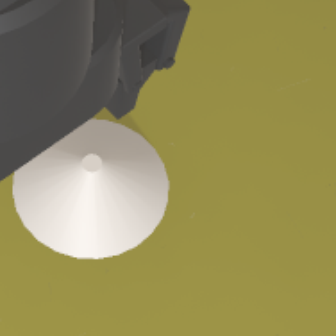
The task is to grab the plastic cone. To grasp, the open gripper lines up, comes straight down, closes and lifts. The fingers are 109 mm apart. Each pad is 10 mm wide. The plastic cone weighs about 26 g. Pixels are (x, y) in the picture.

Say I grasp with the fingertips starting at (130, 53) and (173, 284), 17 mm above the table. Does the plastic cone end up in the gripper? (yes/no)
no
